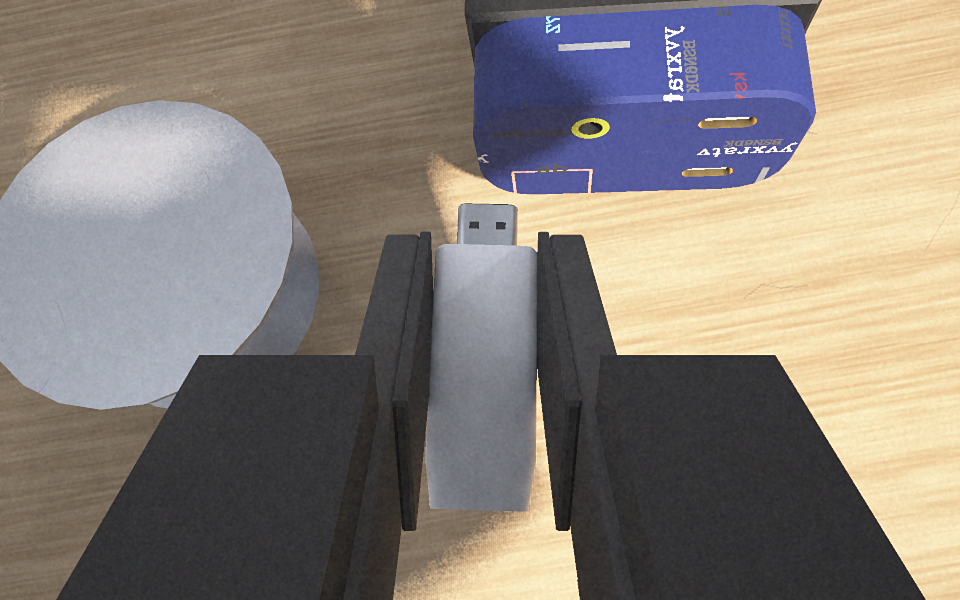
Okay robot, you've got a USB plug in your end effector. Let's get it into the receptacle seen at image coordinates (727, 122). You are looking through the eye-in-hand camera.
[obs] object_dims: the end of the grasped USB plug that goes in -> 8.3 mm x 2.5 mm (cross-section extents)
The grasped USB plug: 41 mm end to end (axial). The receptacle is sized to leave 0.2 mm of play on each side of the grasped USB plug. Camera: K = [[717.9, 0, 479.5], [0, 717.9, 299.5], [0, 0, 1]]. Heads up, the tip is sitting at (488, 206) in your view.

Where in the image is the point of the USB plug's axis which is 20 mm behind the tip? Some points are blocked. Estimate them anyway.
(483, 346)
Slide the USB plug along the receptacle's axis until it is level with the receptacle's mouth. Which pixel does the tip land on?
(489, 95)
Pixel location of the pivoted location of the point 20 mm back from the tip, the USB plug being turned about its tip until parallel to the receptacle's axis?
(485, 345)
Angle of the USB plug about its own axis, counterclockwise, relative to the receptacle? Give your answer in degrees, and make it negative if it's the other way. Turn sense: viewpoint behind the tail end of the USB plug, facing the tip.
-6
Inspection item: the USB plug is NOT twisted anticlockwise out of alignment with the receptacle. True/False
True
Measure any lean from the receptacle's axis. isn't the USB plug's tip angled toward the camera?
yes
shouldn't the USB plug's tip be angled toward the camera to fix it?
no
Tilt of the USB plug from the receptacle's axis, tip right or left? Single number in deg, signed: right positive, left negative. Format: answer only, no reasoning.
1
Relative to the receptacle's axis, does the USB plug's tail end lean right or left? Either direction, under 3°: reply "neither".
neither
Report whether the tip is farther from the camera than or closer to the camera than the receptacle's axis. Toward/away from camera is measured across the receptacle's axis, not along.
closer
